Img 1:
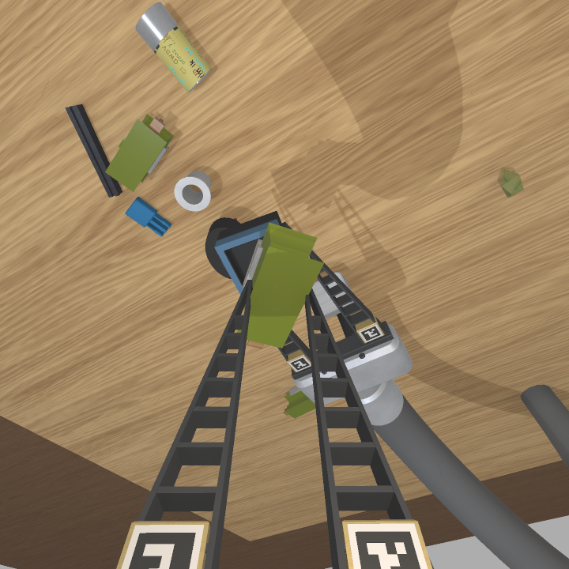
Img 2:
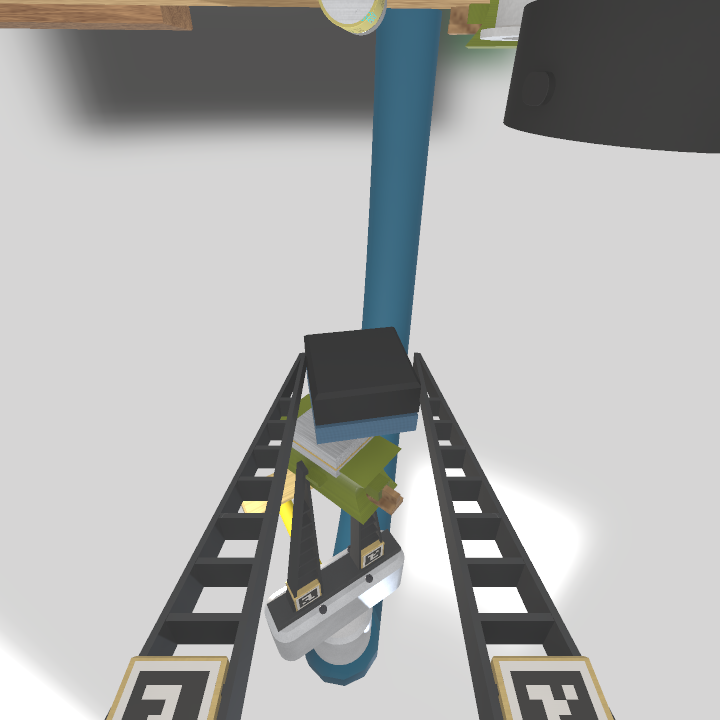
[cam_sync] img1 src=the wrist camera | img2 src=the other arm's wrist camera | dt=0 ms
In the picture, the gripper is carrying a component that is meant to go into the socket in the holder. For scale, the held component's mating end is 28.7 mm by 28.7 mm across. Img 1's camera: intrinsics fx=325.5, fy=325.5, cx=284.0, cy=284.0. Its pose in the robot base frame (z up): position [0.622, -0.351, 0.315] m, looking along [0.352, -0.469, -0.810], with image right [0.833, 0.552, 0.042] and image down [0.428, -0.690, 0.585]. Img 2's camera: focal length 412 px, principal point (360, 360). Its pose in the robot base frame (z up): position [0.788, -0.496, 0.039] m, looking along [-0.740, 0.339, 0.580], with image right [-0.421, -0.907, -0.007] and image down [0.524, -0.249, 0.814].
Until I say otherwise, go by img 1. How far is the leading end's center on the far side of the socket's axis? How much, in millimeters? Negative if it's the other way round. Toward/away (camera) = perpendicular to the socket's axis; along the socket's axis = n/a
-4
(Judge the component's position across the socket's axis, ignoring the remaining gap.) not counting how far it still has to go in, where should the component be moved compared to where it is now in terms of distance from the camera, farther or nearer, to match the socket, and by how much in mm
farther, 4 mm
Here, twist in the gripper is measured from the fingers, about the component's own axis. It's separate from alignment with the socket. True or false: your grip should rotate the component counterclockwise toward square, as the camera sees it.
True
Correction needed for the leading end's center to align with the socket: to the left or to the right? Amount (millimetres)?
10 mm left
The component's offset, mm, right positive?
10 mm
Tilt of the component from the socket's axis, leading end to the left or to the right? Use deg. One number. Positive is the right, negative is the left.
-1
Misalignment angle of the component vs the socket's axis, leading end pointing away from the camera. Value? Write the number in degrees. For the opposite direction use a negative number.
-1
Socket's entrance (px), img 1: (258, 264)
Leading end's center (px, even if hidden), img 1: (275, 267)
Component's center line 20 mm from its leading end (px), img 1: (275, 288)
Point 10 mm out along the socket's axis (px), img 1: (257, 272)
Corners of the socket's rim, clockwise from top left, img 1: (224, 251), (272, 234), (290, 276), (245, 291)
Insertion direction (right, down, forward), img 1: [-0.03, -0.54, 0.84]
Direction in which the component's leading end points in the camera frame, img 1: [-0.04, -0.56, 0.83]
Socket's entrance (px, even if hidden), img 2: (357, 402)
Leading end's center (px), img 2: (332, 423)
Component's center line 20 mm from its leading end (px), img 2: (333, 454)
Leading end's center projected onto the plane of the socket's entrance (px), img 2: (332, 405)
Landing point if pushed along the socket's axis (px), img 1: (275, 258)
